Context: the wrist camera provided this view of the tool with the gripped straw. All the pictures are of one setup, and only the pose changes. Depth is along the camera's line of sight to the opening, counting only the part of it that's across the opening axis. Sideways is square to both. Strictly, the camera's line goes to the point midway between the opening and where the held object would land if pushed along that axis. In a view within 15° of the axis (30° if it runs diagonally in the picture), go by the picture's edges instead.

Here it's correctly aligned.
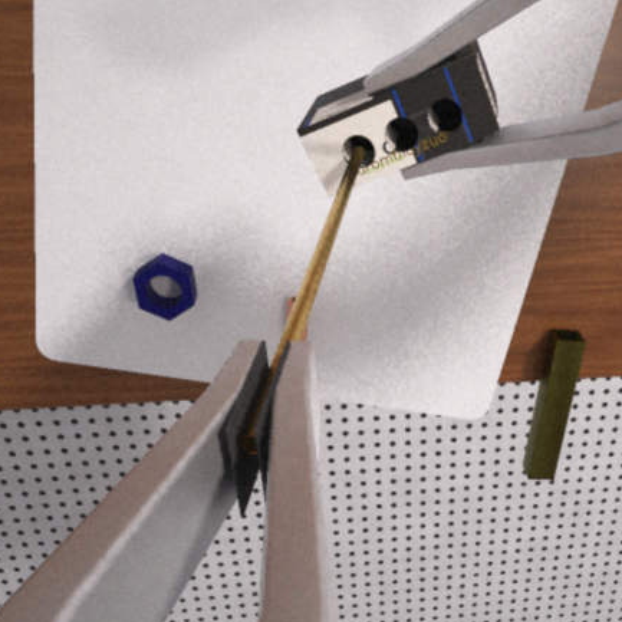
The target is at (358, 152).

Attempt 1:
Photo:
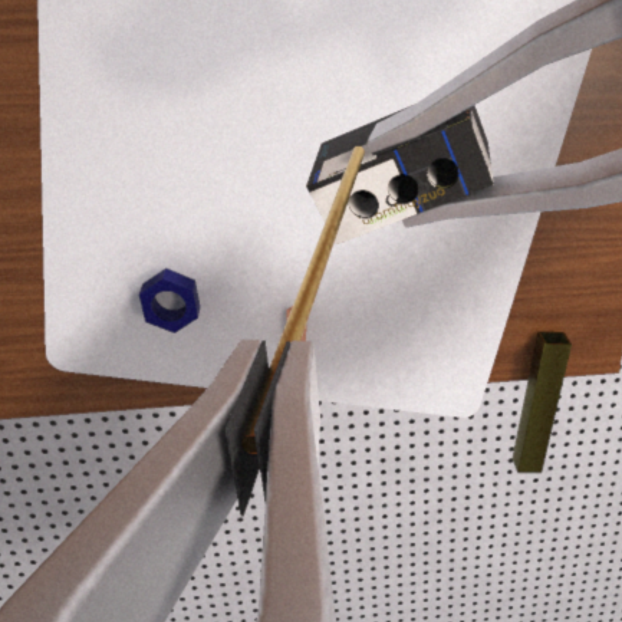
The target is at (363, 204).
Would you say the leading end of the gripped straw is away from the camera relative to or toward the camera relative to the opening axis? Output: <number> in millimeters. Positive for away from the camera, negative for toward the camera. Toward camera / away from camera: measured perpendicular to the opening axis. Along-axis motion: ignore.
-22.5
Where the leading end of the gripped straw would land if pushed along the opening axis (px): (361, 141)
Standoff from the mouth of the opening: 11.3 mm

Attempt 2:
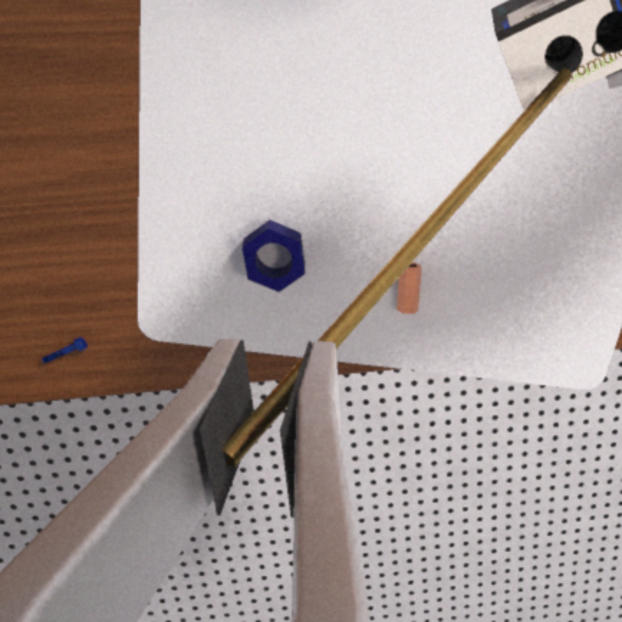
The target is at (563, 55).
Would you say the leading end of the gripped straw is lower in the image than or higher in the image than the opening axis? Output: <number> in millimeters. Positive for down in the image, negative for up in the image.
+4.4
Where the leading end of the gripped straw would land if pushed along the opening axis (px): (563, 71)
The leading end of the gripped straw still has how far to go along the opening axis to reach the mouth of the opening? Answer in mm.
Hard to tell when looking along the axis: probably 0 to 22 mm. A side view would help.
